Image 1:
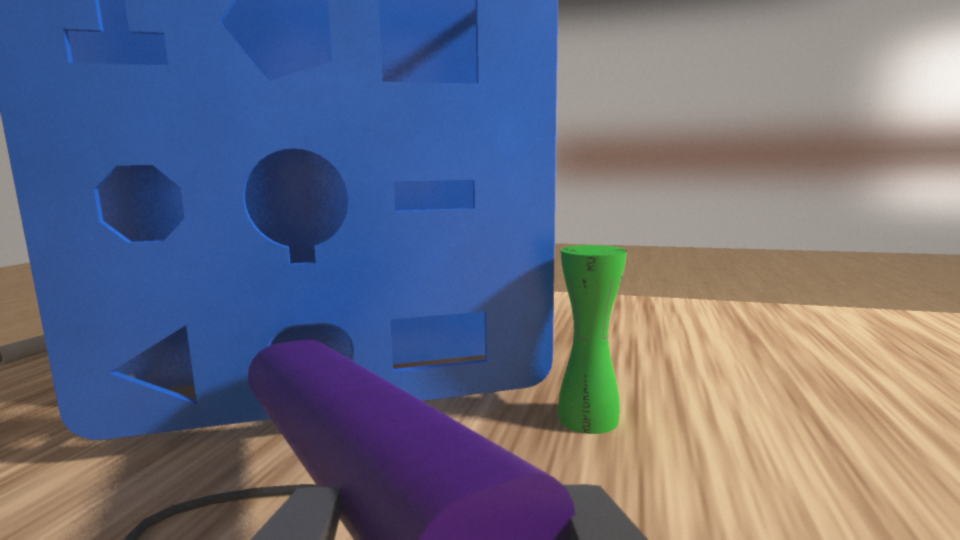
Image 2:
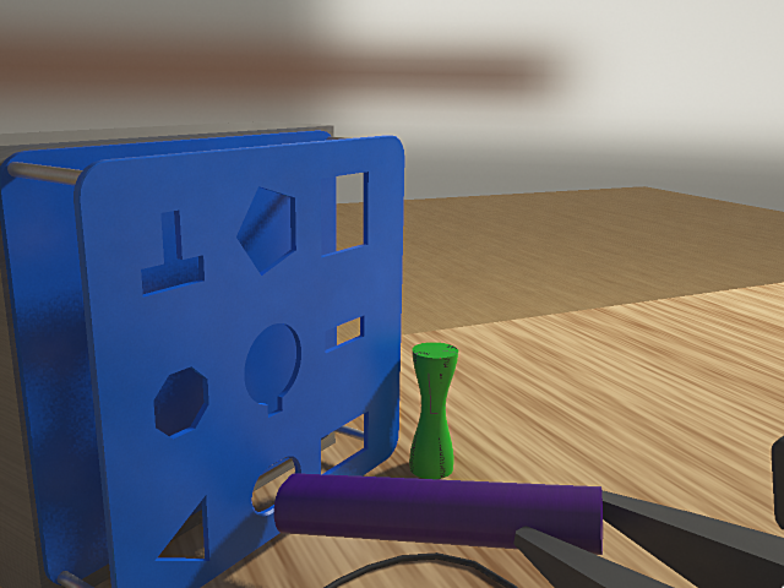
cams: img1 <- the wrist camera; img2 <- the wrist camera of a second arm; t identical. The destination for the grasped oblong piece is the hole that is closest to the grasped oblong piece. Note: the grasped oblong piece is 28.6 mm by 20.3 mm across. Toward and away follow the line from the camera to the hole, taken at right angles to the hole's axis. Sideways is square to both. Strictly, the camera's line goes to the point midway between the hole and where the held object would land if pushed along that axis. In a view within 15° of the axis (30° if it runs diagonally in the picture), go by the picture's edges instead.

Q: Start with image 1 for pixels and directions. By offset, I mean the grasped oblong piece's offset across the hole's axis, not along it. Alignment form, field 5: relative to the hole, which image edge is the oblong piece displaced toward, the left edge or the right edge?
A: Left edge
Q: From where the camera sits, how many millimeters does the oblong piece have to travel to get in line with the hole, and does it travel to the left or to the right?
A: 4.6 mm, to the right
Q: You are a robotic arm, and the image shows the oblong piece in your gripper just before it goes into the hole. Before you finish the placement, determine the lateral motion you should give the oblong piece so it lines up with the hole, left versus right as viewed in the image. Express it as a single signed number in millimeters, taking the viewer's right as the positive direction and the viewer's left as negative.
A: +4.6 mm
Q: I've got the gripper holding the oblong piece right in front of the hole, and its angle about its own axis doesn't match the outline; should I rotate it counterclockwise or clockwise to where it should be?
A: Rotate it 2° counterclockwise.
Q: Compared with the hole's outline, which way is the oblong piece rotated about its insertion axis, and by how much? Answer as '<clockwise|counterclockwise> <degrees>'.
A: clockwise 2
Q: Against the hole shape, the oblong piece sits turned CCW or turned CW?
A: CW
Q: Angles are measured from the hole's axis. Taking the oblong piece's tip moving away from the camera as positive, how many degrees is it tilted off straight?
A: 12°
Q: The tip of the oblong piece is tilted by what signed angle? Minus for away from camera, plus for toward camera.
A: -12°
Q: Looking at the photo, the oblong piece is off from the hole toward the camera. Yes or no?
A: No
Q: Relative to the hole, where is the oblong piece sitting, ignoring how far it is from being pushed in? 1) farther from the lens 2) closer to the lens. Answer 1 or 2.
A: 1
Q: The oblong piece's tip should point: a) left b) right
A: b
